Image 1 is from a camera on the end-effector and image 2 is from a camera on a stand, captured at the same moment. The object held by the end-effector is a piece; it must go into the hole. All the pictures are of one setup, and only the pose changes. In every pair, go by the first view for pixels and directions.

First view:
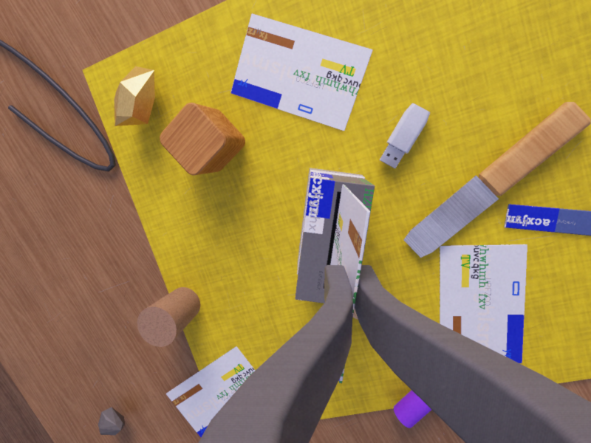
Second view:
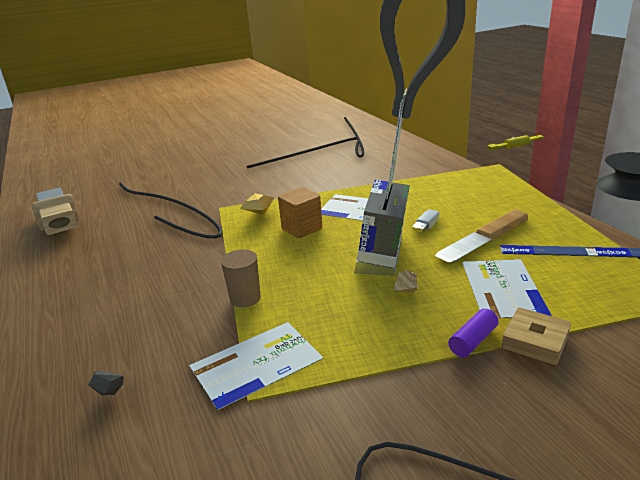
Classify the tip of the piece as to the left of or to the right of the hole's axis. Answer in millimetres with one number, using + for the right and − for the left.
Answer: +2
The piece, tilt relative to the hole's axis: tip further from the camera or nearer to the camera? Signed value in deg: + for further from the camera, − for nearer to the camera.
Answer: +1.6
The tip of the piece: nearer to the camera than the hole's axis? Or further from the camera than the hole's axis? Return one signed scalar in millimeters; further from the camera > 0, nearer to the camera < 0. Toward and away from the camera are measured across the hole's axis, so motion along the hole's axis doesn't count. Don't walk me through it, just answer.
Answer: -5
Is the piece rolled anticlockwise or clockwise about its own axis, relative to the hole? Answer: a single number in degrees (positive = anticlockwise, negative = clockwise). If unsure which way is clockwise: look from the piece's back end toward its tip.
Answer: -0.2
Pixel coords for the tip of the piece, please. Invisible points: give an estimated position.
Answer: (335,234)
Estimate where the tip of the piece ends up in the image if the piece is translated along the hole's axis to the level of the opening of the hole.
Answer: (335,232)

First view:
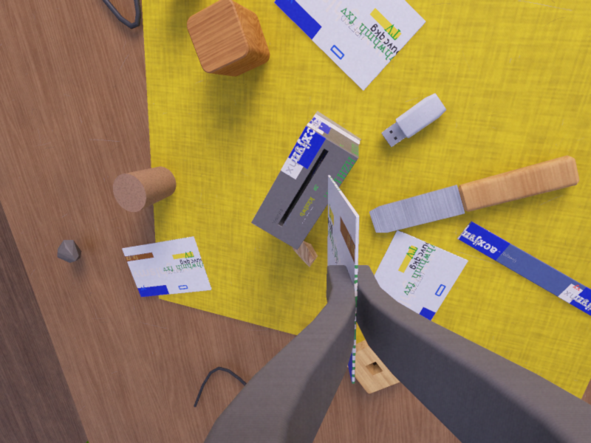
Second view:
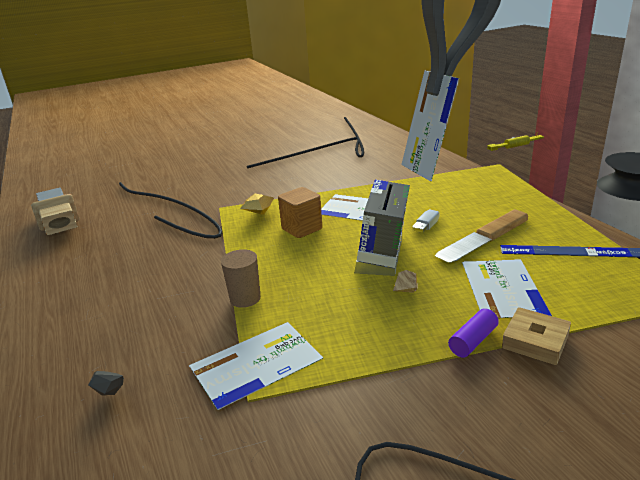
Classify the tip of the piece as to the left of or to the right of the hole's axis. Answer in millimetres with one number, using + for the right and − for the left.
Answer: +21
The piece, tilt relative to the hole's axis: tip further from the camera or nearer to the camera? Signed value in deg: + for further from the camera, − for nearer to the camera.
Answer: +10.9
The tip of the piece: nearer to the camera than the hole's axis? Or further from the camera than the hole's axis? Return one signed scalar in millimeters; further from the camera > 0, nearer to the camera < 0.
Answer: +5
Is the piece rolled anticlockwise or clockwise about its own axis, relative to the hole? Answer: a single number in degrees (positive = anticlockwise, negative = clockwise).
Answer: +31.2
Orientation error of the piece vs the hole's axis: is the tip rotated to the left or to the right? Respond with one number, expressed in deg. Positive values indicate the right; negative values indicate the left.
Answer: -6.7
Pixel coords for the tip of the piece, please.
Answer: (328,226)
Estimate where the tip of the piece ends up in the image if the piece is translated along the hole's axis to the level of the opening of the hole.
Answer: (332,207)

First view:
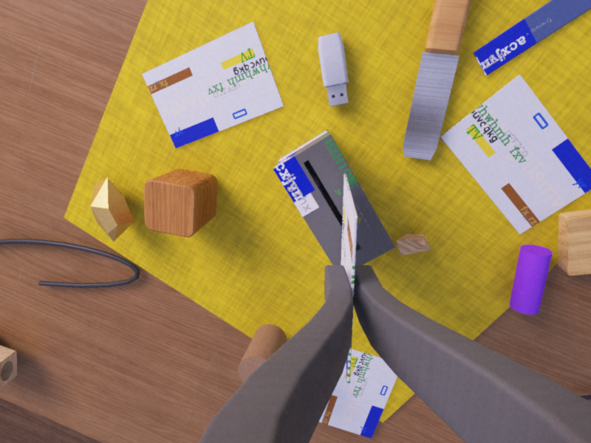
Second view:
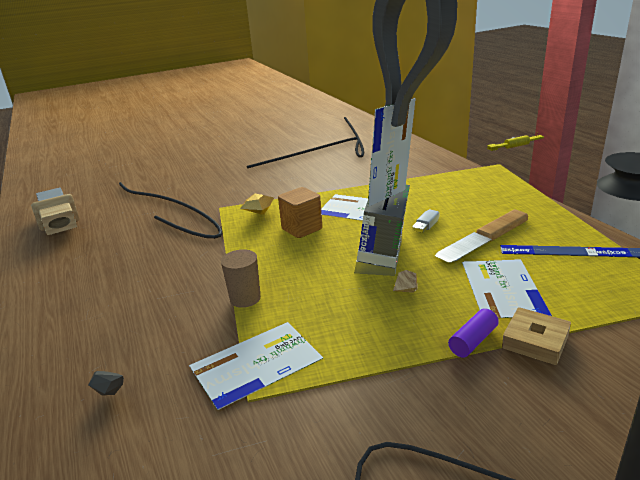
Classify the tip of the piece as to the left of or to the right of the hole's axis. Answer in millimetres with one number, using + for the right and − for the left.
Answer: +5
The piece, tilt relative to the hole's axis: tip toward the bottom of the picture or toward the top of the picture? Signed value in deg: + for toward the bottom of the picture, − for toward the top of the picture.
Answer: -0.4
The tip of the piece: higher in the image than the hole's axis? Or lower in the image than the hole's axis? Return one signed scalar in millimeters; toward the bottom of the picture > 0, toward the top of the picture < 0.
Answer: +9
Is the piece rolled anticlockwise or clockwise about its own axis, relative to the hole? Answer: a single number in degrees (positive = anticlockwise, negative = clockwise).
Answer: -31.4
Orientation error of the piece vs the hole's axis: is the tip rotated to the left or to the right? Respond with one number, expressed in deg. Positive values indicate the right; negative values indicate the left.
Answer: +3.5
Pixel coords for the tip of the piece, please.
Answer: (343,224)
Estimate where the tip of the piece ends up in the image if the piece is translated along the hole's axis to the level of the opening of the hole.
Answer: (342,223)

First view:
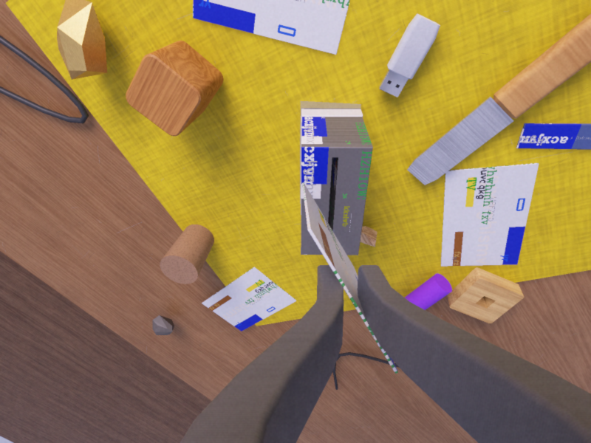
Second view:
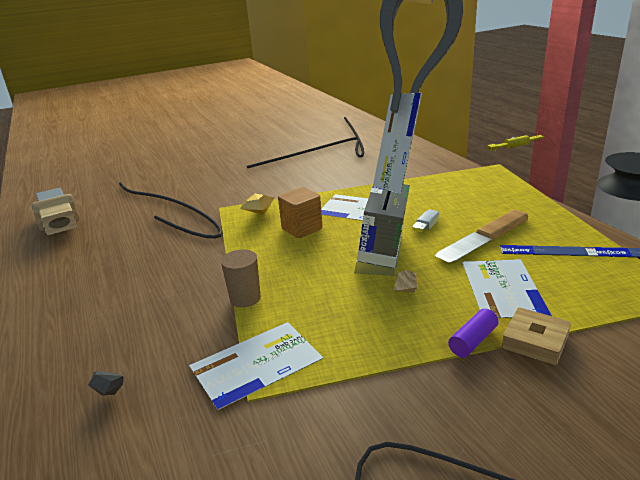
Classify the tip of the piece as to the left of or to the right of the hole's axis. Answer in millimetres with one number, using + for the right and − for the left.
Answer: -3
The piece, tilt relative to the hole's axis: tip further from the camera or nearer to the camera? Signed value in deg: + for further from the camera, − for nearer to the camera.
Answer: +22.0
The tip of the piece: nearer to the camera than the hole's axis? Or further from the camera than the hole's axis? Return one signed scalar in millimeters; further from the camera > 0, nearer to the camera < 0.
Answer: +7
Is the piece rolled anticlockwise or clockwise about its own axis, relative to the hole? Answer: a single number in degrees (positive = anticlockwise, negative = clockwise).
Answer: +30.8
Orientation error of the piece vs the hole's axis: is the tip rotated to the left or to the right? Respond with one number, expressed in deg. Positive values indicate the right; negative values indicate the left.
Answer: -4.1
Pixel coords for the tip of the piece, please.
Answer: (328,226)
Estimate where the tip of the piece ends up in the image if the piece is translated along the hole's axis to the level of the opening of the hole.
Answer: (327,215)

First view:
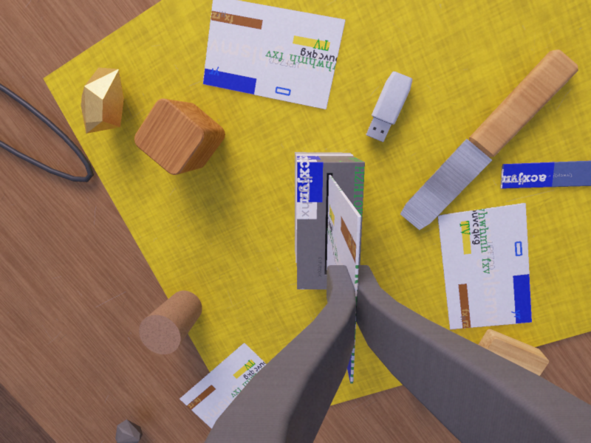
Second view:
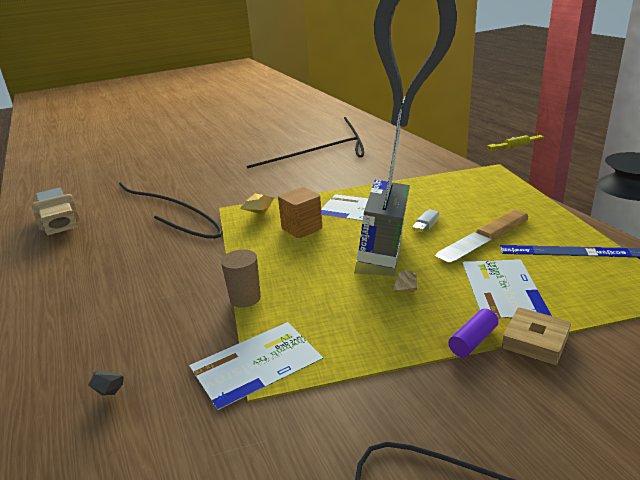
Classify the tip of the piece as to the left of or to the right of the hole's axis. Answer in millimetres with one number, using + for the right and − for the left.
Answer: 0
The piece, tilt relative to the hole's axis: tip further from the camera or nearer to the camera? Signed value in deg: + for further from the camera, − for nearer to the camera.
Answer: 0.0
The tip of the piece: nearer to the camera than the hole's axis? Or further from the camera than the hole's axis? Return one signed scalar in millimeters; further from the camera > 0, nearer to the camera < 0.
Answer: 0
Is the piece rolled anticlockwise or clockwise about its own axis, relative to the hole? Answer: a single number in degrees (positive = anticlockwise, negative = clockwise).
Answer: 0.0
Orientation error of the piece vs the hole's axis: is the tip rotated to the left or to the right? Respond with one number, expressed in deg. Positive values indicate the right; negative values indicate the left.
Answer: 0.0
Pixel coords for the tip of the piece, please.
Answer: (328,226)
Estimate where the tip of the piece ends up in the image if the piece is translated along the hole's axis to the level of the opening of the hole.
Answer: (328,225)

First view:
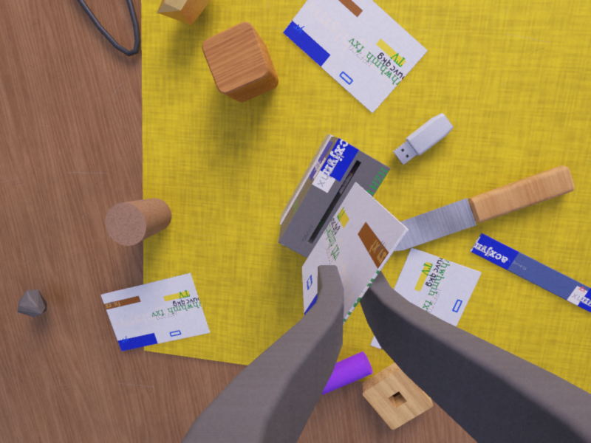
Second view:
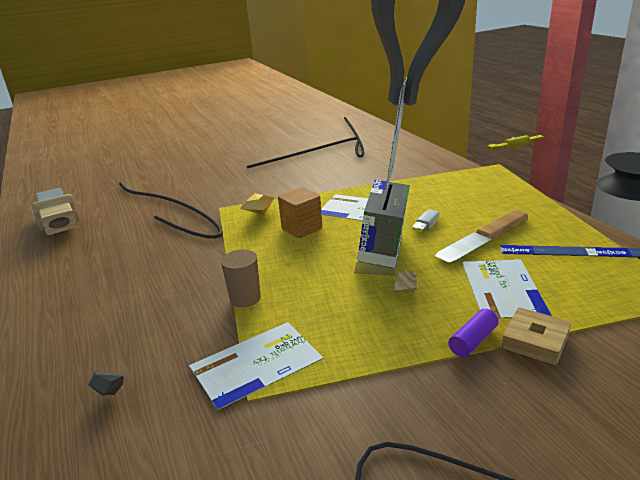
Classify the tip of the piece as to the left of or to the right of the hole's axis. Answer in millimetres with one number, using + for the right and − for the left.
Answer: -5
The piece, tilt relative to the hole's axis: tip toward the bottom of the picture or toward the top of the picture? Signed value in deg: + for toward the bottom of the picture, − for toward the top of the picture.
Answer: 0.0
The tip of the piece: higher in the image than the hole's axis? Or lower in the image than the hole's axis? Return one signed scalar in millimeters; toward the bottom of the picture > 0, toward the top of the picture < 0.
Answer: +8
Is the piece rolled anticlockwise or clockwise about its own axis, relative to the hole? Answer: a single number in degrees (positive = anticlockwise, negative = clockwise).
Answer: -0.8
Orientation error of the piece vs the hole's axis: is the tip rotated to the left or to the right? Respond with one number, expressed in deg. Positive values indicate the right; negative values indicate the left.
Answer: 0.0
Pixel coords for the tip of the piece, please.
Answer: (328,226)
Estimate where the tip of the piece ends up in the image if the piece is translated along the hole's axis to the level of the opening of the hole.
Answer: (325,216)
